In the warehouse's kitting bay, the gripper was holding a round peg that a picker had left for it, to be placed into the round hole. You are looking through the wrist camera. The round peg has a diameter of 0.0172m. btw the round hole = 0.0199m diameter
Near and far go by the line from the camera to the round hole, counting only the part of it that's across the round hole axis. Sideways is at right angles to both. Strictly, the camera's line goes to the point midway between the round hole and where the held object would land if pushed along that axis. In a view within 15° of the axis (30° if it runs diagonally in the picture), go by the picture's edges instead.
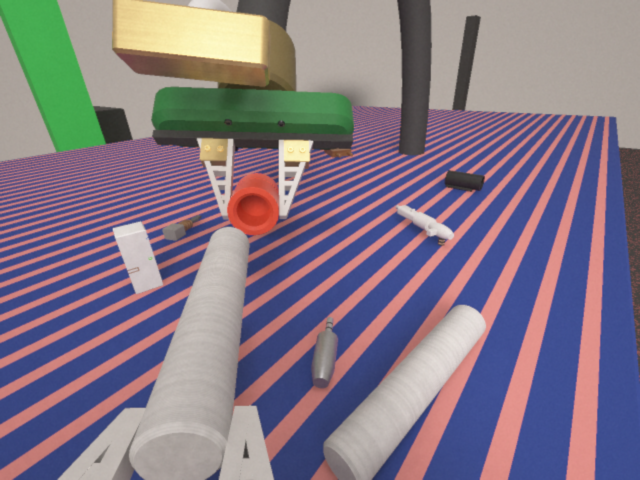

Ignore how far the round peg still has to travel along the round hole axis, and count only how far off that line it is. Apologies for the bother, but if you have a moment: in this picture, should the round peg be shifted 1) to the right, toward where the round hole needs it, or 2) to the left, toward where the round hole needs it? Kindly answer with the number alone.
1
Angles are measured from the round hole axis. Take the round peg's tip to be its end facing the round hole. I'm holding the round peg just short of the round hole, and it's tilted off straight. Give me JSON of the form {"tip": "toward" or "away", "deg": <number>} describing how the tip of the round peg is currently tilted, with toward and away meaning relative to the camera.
{"tip": "away", "deg": 2}
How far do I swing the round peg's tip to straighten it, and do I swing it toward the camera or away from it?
2°, toward the camera
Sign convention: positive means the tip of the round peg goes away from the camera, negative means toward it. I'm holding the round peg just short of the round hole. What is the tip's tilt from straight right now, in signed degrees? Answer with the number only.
2
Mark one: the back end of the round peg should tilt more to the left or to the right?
left
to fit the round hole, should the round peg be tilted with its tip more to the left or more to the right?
right
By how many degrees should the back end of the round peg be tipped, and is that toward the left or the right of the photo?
3°, toward the left.
